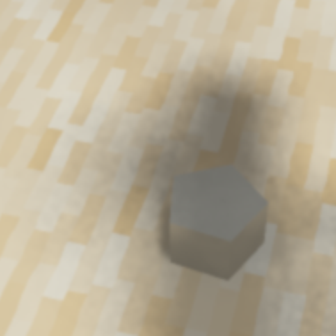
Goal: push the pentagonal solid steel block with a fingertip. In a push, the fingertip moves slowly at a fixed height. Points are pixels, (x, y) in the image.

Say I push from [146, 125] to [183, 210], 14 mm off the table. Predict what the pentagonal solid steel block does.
It slides, and turns counterclockwise by about 25° (seen from above).
